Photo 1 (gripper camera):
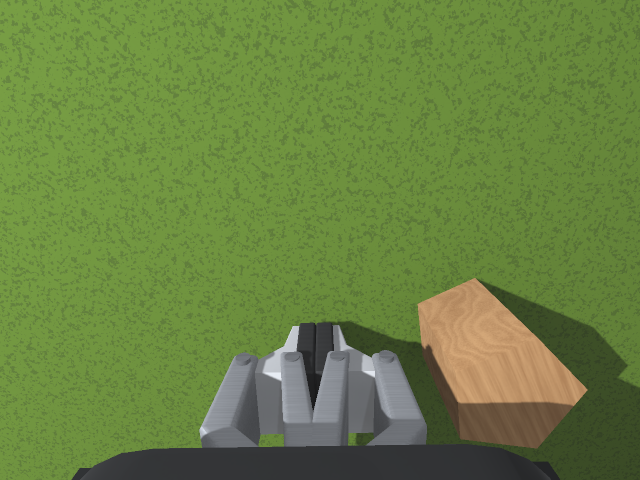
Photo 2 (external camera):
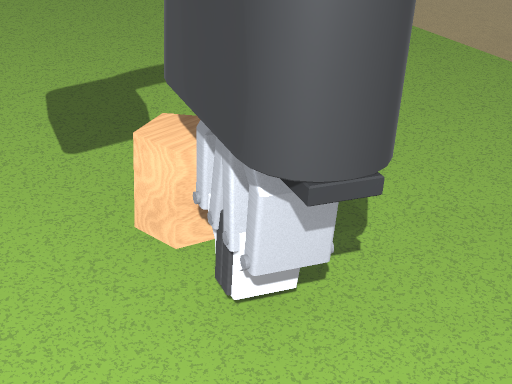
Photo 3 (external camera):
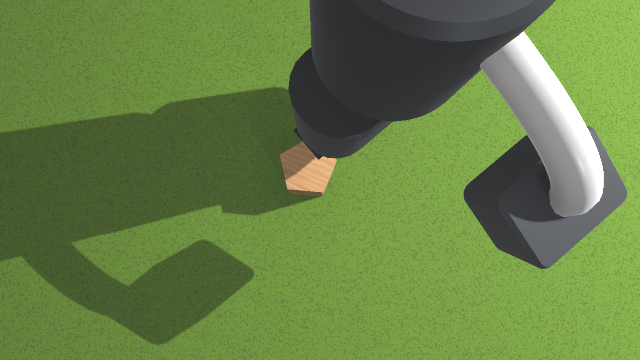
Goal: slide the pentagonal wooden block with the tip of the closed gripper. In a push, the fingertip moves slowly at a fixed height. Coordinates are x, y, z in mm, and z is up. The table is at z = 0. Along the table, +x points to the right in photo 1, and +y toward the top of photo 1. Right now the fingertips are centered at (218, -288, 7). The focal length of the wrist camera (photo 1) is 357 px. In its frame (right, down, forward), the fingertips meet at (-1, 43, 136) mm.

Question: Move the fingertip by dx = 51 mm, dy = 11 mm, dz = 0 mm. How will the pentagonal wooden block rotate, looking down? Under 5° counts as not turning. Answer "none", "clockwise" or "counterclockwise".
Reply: clockwise
